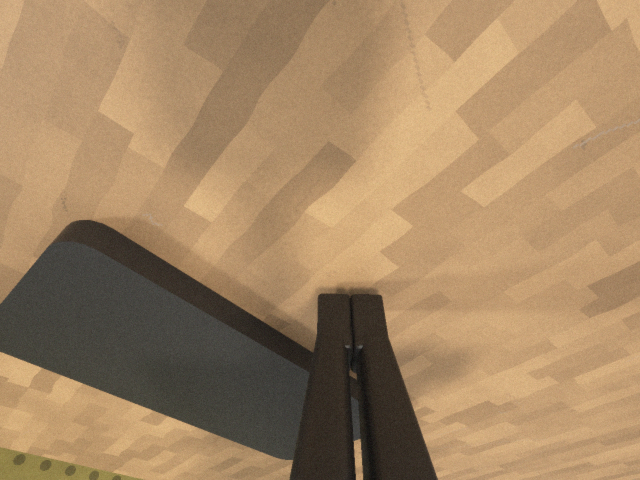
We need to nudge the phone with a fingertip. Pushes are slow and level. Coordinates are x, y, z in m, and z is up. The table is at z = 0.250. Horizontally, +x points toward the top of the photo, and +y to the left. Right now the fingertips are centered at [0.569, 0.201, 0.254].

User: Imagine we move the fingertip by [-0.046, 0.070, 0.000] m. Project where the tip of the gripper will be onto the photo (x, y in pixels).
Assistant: [176, 375]

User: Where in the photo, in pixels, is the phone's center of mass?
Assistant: [219, 378]

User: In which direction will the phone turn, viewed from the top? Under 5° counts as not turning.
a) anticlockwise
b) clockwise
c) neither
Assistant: a

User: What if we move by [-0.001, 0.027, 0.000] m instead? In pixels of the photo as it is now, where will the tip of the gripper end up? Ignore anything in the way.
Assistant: [268, 309]

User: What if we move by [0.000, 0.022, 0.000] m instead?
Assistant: [284, 307]

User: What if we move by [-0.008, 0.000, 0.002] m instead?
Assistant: [346, 325]
